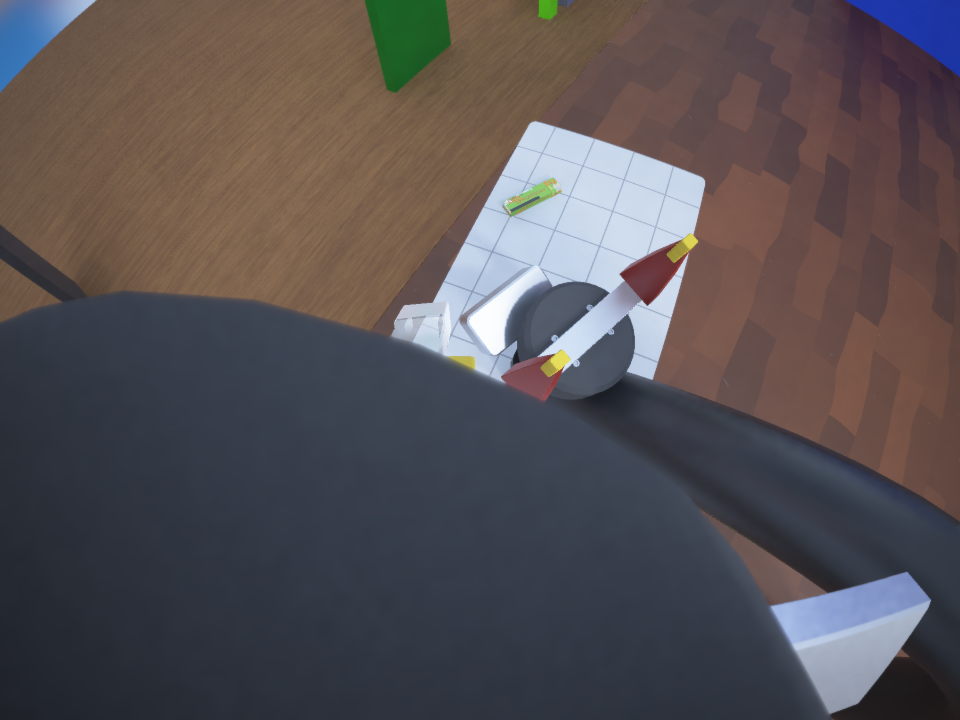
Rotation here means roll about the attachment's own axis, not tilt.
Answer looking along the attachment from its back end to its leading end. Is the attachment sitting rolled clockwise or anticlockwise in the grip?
Anticlockwise
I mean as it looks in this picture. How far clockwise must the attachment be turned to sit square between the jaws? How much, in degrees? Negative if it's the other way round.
+6
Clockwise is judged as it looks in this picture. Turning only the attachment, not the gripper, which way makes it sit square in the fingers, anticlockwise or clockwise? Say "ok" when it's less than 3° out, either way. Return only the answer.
Clockwise
